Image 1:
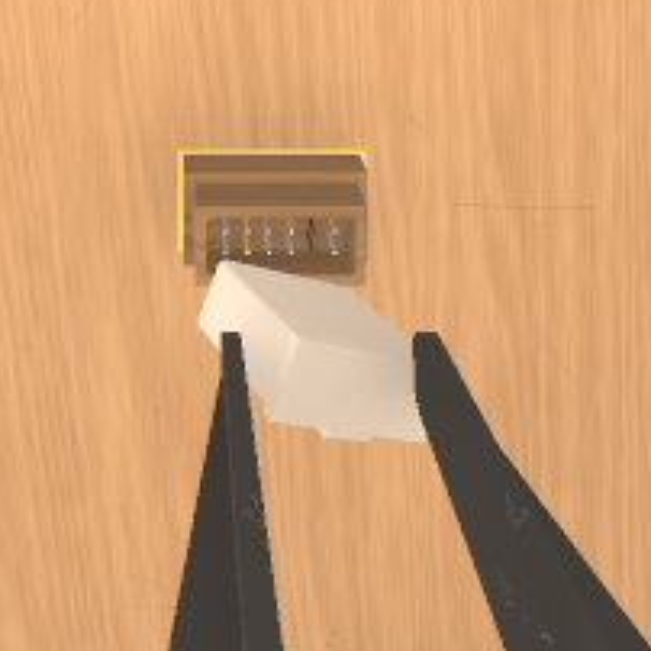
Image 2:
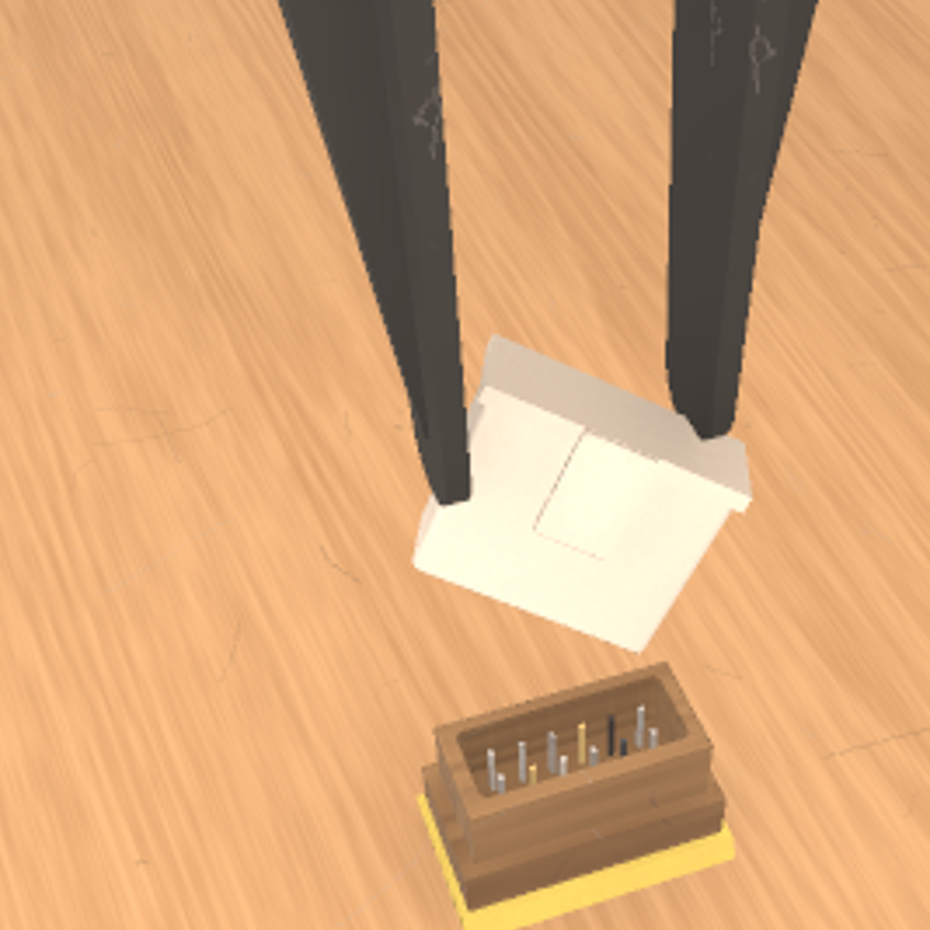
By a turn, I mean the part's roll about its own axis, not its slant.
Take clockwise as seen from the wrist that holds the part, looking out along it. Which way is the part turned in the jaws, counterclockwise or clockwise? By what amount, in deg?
Clockwise, 24 degrees

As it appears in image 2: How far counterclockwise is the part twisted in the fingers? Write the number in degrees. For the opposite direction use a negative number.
-24

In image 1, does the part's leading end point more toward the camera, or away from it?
Away
